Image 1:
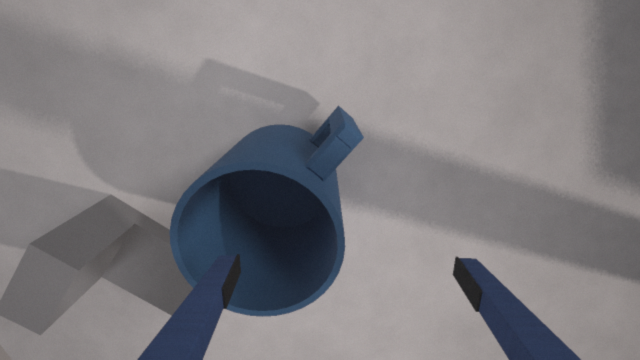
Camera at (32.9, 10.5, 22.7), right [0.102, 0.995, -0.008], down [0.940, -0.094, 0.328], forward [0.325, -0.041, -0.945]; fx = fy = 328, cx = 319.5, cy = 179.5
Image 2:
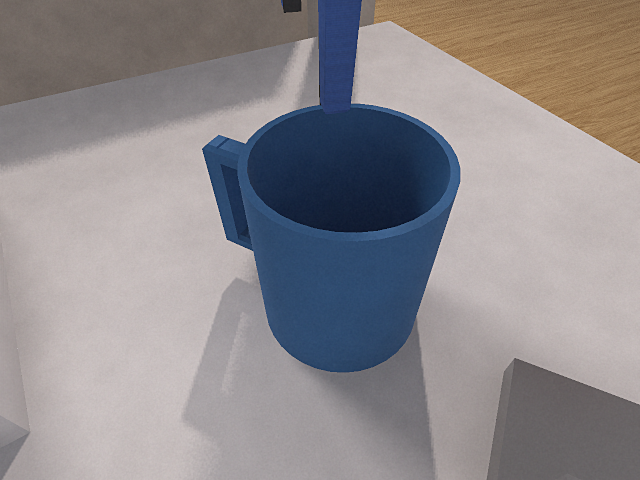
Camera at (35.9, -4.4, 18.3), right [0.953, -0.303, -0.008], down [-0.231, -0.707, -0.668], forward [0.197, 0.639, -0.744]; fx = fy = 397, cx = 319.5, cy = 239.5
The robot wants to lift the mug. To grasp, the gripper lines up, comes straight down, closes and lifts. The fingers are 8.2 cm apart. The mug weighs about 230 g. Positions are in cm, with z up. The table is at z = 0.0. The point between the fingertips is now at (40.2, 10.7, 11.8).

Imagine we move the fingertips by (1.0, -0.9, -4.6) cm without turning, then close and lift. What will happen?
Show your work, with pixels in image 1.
Open fingertips: (247, 231) and (402, 233)
Their height above the table: 7.2 cm
Way in: clear.
The fingers overlap it by 2.2 cm from their tips.
Width at the pads: 0.4 cm
Once gripped, the pads press on it about 10° from head-on.
Weight: about 230 g
Center of mass: (280, 193), 3.5 cm horizontally from the middle of where it's gripped
The pads can hold that.
Answer: It's held firmly, and lifts cleanly.

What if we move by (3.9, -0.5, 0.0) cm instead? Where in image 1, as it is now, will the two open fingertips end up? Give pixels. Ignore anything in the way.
(246, 342) and (439, 345)

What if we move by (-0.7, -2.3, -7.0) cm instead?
(228, 187) and (369, 188)

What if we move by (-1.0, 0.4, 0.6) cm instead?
(242, 247) and (472, 250)

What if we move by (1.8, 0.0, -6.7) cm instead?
(272, 225) and (410, 227)

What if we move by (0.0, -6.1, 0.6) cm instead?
(77, 285) and (295, 287)

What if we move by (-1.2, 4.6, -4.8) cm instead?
(347, 180) and (510, 182)

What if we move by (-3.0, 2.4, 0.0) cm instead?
(292, 184) and (525, 186)
